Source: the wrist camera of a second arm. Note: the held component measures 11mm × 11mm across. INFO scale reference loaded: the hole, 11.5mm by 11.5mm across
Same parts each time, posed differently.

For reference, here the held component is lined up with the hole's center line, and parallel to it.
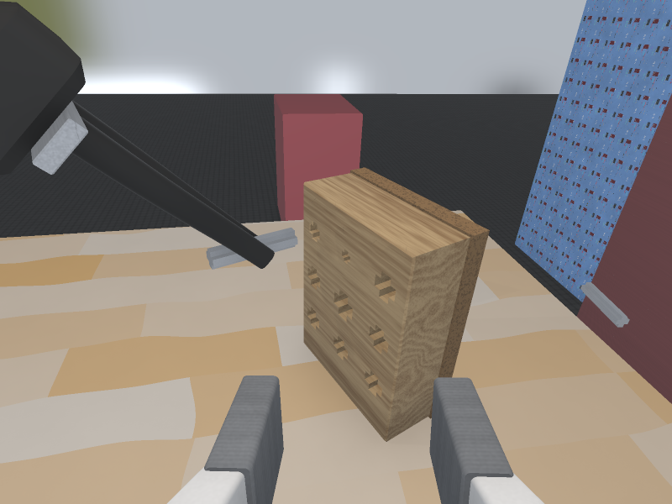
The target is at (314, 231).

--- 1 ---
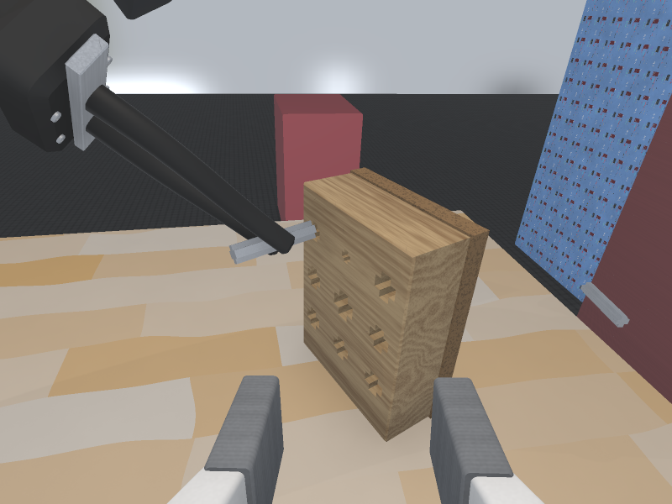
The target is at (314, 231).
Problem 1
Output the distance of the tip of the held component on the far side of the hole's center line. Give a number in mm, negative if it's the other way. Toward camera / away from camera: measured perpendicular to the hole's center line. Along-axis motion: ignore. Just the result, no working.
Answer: -1.0
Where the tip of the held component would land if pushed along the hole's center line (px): (314, 228)
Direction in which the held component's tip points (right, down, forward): [0.84, -0.31, 0.46]

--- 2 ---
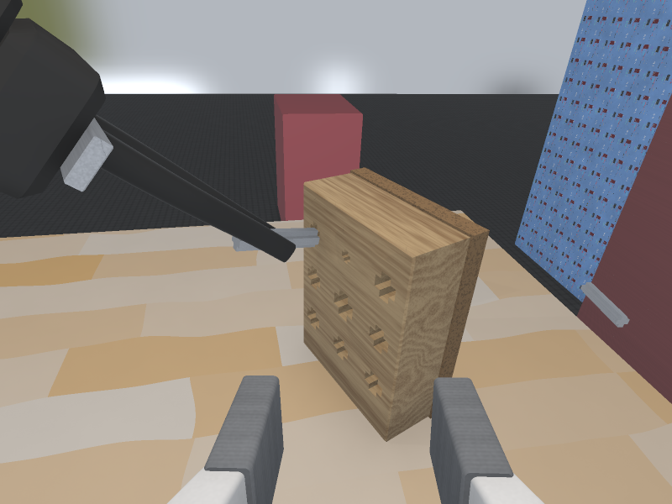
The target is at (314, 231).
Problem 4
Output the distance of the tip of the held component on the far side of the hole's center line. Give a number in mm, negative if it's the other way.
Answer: -0.7
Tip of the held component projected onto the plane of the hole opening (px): (316, 236)
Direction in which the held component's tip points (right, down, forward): [0.81, -0.06, 0.58]

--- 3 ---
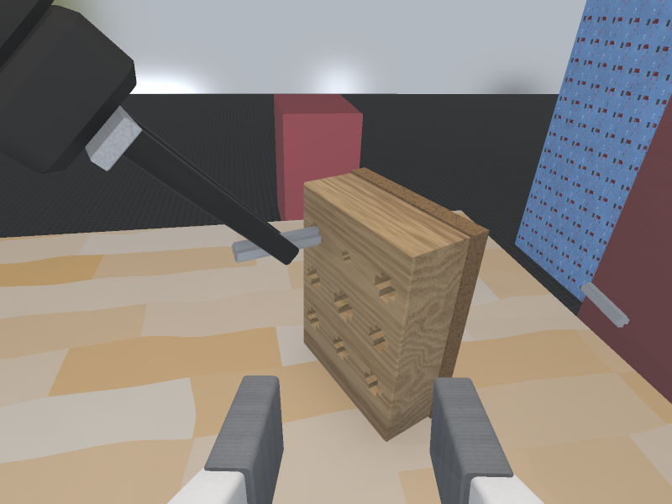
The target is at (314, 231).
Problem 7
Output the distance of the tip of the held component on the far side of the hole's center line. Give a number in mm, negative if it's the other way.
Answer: -3.4
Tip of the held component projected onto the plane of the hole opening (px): (318, 235)
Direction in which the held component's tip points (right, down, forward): [0.88, -0.21, 0.42]

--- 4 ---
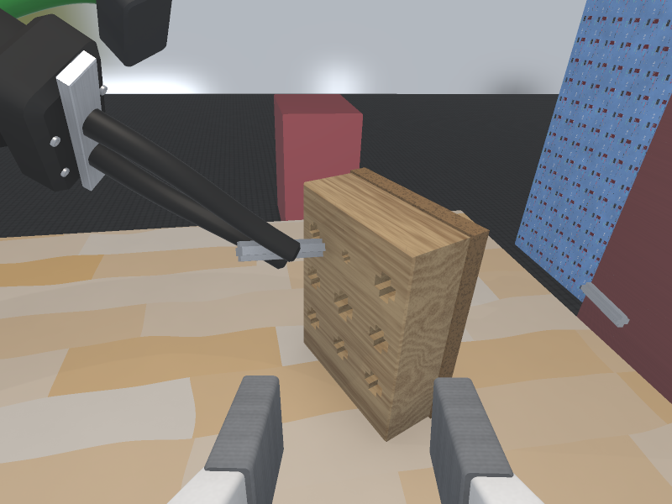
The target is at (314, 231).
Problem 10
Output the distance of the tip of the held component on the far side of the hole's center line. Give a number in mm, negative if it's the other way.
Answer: -4.9
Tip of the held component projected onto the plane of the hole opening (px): (322, 247)
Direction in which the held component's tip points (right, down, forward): [0.85, -0.05, 0.52]

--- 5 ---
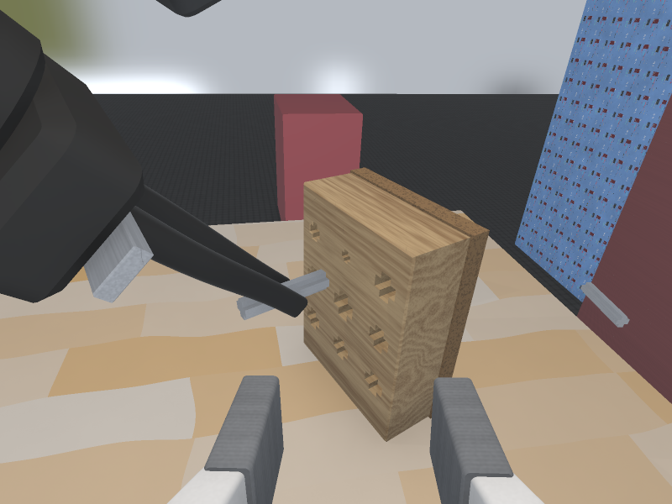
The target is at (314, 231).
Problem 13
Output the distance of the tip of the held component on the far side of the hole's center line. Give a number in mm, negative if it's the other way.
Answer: -14.6
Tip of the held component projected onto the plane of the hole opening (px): (338, 273)
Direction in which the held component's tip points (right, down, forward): [0.82, -0.28, 0.50]

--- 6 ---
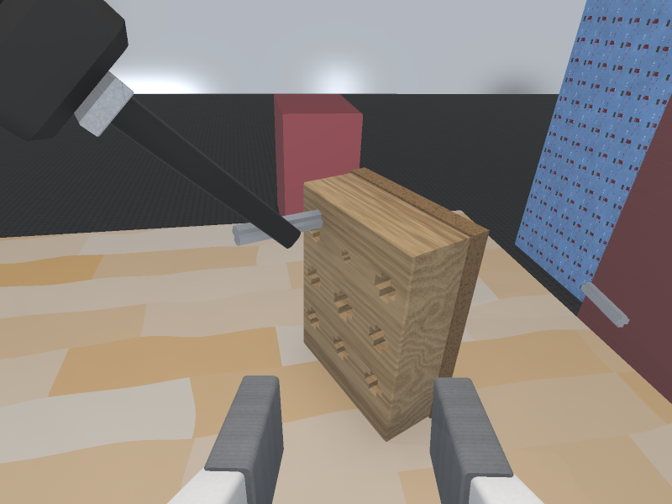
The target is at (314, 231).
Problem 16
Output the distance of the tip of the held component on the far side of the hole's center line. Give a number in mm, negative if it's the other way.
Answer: -9.6
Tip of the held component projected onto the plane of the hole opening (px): (318, 218)
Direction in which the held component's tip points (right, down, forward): [0.84, -0.22, 0.49]

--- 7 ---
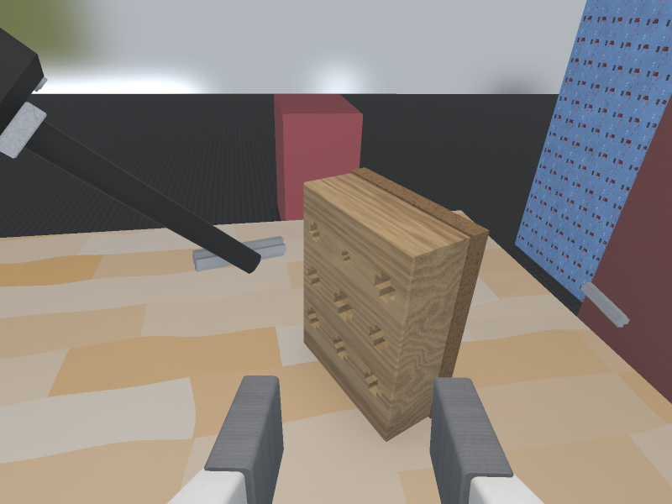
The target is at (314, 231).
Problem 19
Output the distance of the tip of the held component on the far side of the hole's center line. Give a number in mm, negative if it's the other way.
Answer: 2.6
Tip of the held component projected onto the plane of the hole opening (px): (314, 237)
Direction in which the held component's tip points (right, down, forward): [0.87, -0.17, 0.46]
